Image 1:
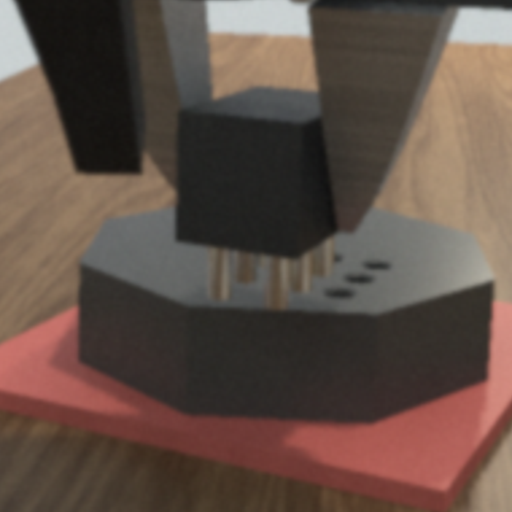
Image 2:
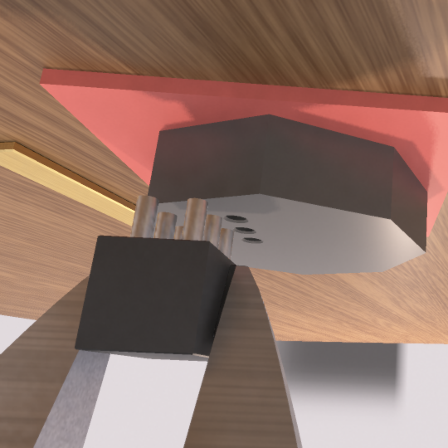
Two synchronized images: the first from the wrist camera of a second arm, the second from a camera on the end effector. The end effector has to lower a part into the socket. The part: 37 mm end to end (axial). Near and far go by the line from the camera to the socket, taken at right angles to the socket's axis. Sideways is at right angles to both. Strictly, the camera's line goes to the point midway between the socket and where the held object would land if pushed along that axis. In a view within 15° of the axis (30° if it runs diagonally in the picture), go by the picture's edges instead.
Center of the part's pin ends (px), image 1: (272, 284)
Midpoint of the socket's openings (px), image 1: (333, 274)
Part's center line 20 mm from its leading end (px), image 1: (275, 187)
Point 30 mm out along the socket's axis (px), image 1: (339, 143)
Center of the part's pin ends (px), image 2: (190, 216)
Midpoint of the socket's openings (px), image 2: (226, 229)
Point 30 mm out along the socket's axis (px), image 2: (214, 319)
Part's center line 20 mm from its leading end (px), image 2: (178, 289)
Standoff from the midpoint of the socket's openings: 6.8 mm
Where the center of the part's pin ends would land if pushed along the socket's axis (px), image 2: (194, 192)
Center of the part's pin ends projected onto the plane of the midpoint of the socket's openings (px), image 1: (271, 317)
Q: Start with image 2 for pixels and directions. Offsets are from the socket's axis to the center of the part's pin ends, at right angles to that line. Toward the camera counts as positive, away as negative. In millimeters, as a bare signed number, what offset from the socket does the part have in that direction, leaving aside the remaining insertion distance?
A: 32.3
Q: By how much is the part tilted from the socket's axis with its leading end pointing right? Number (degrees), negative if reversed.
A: 0
